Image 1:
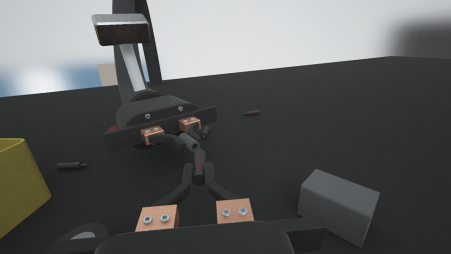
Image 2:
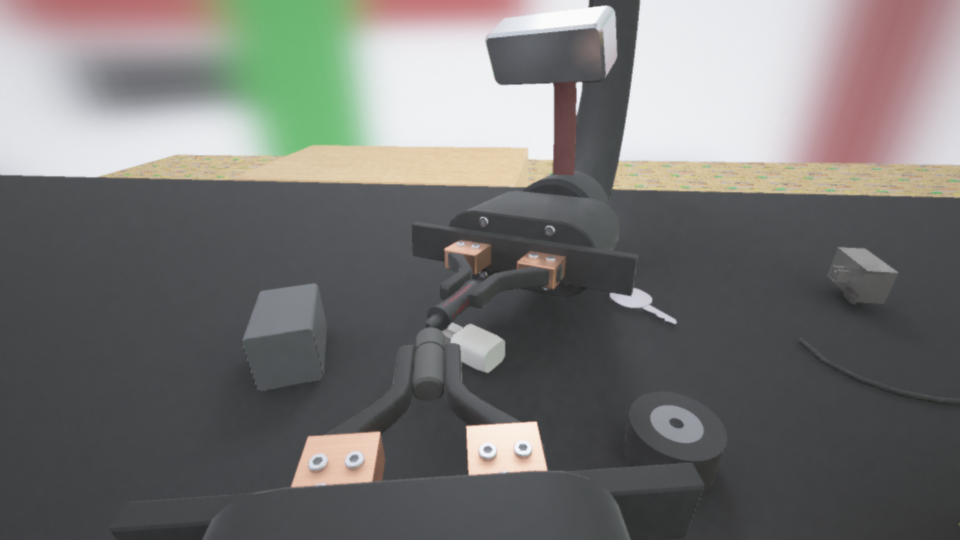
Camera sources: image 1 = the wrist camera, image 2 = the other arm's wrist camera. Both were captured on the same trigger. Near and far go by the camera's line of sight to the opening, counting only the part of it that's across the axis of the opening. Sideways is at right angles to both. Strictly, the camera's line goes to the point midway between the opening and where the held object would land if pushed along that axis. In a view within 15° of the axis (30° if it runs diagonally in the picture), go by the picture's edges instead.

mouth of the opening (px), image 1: [194, 147]
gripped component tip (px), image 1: [200, 149]
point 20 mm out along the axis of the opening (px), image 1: [207, 156]
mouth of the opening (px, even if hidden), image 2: [430, 338]
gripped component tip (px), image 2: [428, 326]
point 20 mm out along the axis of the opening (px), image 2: [432, 304]
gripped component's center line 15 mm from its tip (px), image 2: [450, 309]
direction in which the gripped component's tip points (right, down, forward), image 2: [-0.44, 0.32, -0.84]
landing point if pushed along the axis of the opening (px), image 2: [427, 338]
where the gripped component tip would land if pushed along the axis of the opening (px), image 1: [196, 146]
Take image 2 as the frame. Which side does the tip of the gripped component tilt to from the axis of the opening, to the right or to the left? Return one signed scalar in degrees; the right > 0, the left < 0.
-30
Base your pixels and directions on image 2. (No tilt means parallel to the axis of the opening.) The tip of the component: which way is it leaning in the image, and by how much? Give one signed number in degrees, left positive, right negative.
30°
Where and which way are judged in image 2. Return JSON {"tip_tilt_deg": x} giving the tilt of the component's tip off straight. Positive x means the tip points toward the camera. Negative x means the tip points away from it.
{"tip_tilt_deg": 5}
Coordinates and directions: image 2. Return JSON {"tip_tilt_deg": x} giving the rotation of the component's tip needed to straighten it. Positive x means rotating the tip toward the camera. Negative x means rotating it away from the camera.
{"tip_tilt_deg": -5}
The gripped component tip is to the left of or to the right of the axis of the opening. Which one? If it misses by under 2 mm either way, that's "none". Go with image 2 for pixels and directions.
none
